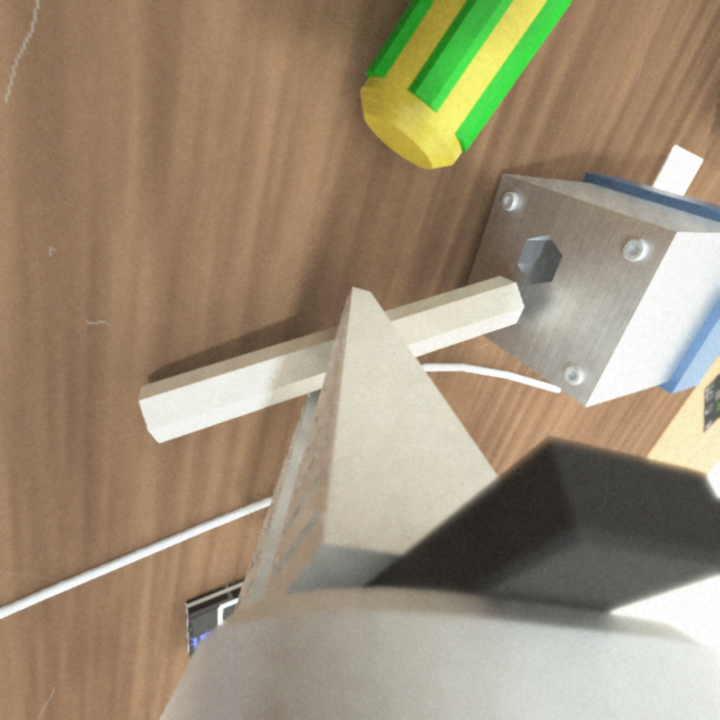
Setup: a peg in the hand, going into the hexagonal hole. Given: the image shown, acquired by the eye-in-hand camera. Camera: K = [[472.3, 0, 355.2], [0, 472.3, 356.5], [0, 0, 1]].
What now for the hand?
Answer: Tilt the peg's rear end 12° toward the top of the picture and 17° nearer to the camera, pivoting on its tip. Roll it 20° anticlockwise, as seen from its rear end. Move the peg 9 mm toward the top of the picture and 6 mm nearer to the camera. Then guide it straight in.
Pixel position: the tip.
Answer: [508, 299]
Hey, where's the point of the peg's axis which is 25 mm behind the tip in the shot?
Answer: [420, 327]
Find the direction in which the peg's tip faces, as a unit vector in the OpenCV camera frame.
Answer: [0.93, -0.30, 0.22]
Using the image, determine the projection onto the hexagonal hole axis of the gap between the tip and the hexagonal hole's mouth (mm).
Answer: 4 mm
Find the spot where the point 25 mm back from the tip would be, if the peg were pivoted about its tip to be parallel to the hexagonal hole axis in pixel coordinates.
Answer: [434, 306]
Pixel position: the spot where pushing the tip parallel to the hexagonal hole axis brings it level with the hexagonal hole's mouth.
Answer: [520, 298]
